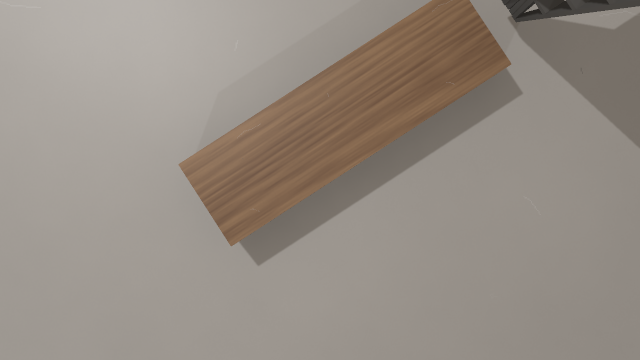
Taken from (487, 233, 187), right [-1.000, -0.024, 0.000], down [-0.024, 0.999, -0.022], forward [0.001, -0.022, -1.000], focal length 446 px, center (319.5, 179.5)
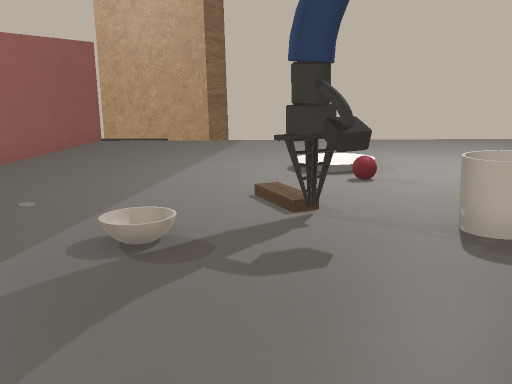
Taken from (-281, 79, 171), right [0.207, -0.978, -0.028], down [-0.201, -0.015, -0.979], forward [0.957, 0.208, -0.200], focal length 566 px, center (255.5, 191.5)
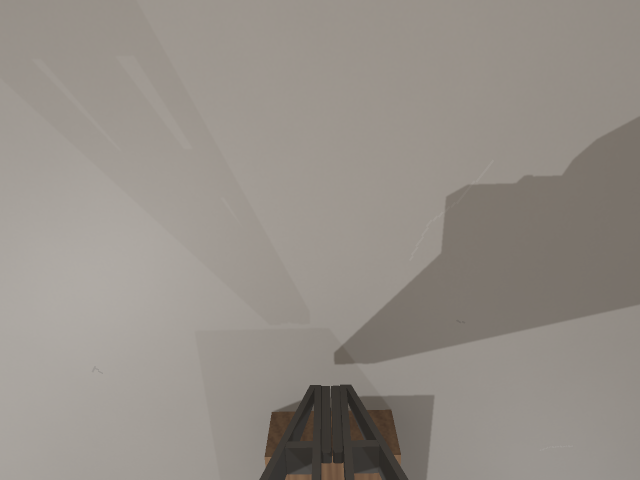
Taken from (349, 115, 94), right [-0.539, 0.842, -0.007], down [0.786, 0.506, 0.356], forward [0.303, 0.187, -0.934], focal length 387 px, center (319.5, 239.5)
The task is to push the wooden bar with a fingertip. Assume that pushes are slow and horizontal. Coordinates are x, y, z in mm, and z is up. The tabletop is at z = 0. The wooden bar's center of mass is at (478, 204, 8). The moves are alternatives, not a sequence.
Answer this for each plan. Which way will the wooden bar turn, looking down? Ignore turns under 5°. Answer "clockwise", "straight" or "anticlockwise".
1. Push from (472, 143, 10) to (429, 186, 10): clockwise
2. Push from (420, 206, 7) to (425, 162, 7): anticlockwise
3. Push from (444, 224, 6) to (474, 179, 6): anticlockwise
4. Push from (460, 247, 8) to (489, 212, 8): clockwise
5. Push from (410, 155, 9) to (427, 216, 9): clockwise
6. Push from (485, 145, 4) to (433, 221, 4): clockwise
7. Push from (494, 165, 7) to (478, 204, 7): straight
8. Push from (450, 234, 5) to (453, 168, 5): anticlockwise
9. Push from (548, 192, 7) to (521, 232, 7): anticlockwise
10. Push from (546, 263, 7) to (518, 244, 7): straight
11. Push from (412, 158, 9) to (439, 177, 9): straight
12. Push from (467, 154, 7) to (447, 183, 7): clockwise
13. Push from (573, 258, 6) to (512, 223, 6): straight
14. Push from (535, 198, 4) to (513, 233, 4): anticlockwise
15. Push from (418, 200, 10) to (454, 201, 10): anticlockwise
